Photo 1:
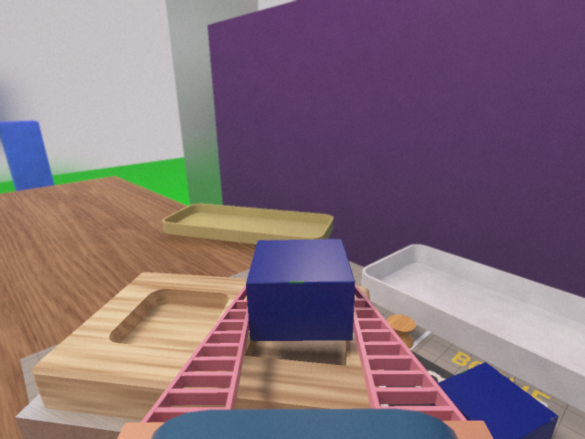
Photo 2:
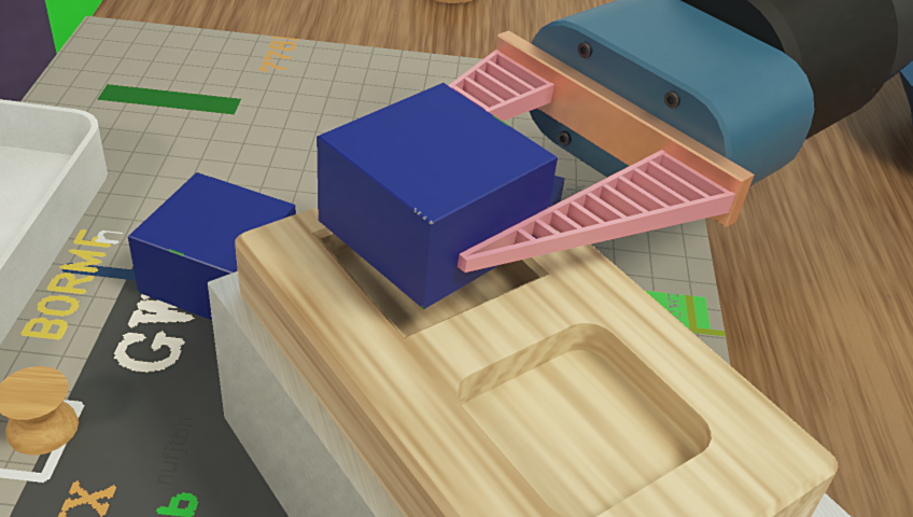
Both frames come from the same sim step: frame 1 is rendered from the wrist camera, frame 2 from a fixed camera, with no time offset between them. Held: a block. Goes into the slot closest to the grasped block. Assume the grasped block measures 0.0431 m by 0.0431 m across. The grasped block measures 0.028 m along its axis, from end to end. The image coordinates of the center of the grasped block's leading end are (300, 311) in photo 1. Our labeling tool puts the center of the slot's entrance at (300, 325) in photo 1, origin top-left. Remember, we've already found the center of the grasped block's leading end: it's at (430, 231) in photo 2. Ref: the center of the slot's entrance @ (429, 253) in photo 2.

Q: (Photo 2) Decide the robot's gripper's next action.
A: Turn the block 8° clockwise, as seen from its top. Then push it straight in.
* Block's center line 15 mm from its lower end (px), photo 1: (300, 283)
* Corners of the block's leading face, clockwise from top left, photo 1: (260, 288), (340, 287), (352, 341), (250, 341)
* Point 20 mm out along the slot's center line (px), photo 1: (300, 289)
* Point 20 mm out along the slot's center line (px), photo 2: (434, 196)
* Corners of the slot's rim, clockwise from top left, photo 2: (320, 234), (449, 186), (541, 272), (405, 332)
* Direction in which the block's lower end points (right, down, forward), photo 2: [-0.08, 0.74, 0.67]
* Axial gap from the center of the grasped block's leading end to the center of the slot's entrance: 8.0 mm
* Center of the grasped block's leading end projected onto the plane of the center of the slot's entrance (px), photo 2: (428, 253)
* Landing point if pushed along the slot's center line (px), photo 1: (300, 325)
